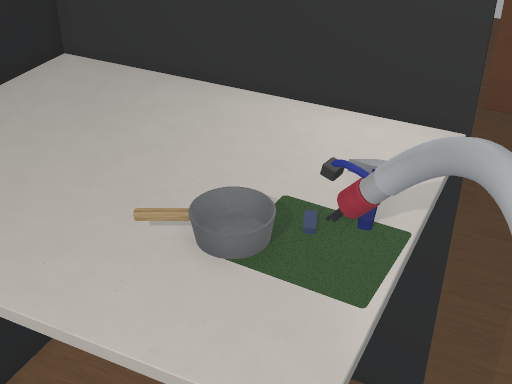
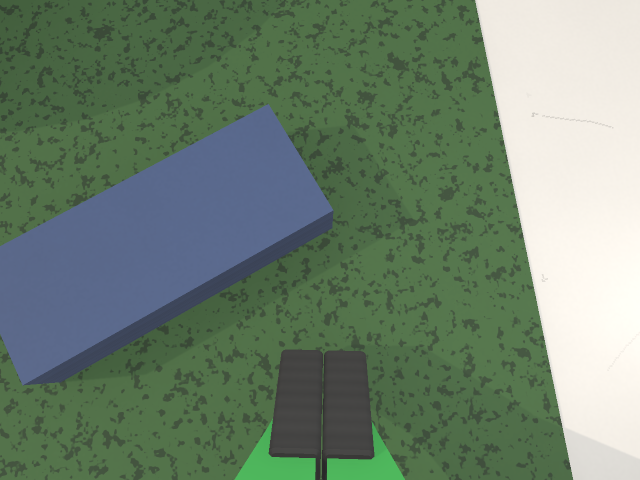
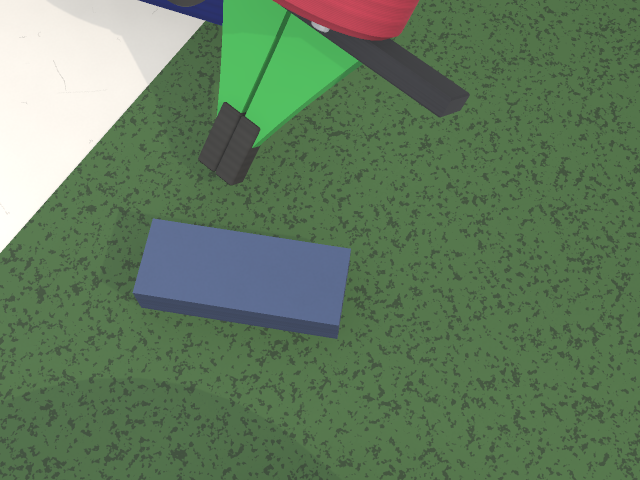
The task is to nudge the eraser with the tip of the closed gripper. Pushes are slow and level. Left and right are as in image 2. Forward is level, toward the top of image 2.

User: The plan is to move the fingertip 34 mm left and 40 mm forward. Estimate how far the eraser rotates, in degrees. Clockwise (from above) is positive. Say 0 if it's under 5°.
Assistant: -49

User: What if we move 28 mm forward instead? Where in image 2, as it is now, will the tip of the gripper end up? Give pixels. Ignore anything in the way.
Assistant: (322, 215)
